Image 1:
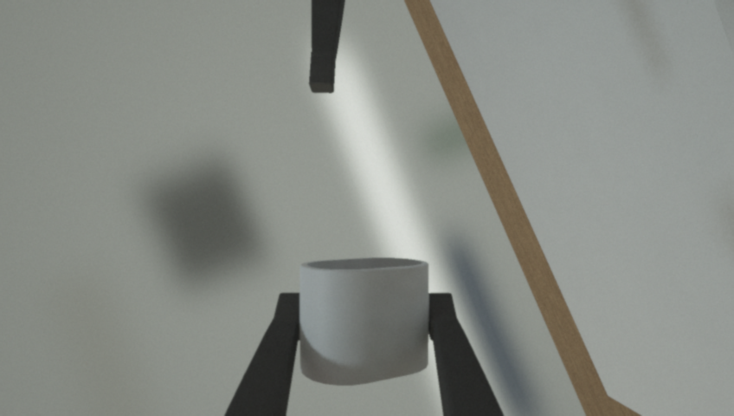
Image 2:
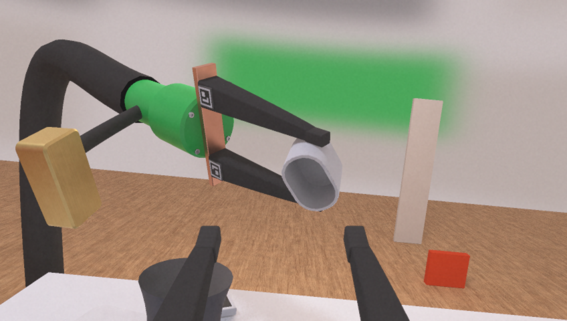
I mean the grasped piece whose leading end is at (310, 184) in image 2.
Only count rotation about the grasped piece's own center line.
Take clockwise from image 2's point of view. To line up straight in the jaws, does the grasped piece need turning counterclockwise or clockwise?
Clockwise
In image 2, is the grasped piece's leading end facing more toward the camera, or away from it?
Toward
